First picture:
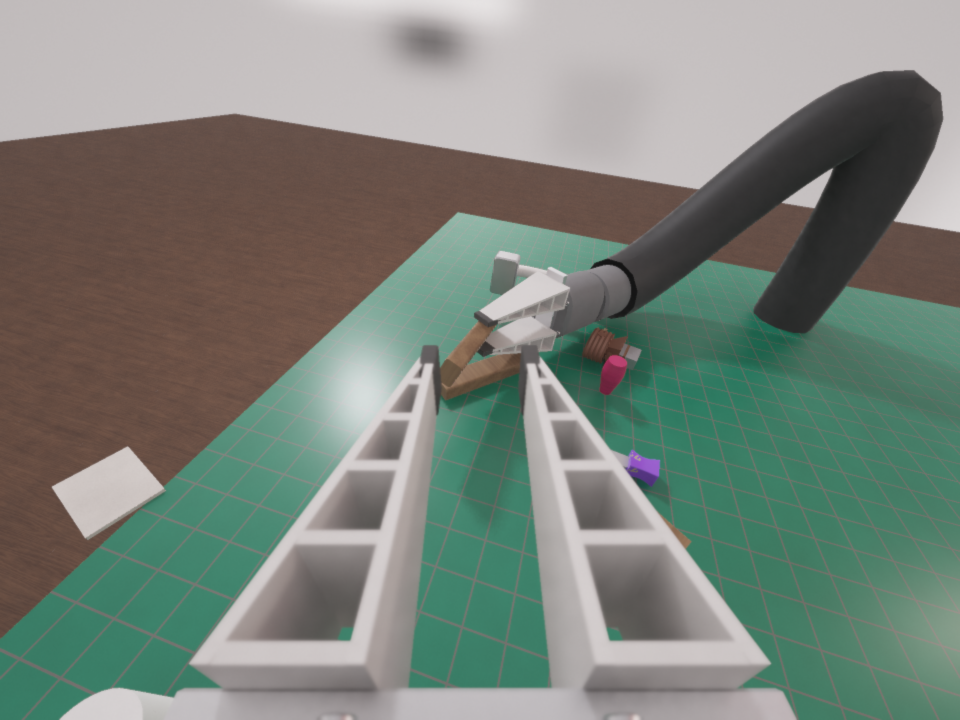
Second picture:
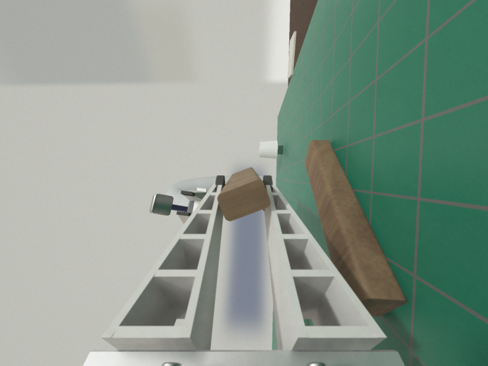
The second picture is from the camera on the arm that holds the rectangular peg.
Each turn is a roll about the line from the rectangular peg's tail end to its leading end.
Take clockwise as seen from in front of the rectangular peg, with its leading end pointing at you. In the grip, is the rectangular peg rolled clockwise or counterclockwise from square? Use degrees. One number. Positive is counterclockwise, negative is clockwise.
-21

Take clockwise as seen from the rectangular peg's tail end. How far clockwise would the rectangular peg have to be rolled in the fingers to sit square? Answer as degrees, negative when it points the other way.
21
